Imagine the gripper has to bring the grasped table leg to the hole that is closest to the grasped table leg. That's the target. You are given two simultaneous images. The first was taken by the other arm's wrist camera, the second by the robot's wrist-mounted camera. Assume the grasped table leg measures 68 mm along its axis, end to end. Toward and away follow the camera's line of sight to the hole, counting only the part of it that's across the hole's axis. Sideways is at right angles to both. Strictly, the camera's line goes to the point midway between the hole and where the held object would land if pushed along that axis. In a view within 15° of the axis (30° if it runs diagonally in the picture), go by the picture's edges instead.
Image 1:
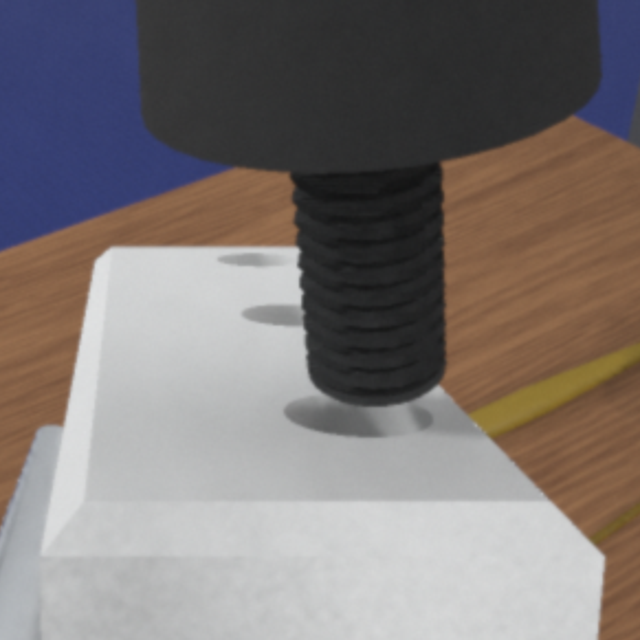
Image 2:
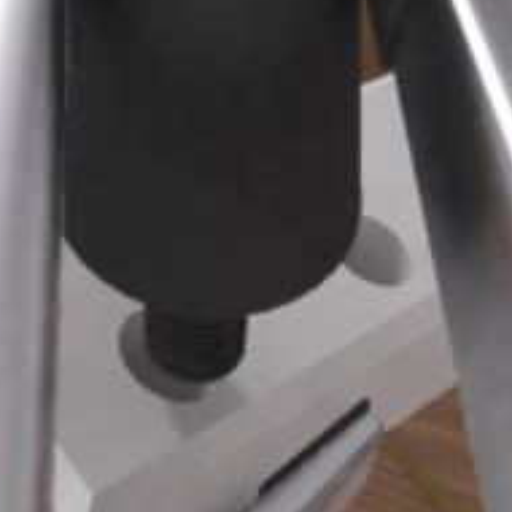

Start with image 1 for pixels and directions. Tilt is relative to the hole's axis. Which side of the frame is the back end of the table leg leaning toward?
Left
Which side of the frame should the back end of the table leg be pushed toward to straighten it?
Right
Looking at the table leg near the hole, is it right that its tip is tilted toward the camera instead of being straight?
No
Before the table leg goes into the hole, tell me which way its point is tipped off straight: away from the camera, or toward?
Away
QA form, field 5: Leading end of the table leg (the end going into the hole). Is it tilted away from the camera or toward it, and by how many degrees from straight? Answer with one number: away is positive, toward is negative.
19°
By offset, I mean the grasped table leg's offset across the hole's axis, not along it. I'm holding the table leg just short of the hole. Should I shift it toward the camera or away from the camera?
I should shift it toward the camera.
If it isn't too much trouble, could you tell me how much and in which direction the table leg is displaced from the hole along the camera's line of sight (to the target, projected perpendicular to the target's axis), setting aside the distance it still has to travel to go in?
1.1 mm away from the camera
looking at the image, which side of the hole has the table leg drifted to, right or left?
right
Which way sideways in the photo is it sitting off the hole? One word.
right
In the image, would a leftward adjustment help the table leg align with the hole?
Yes
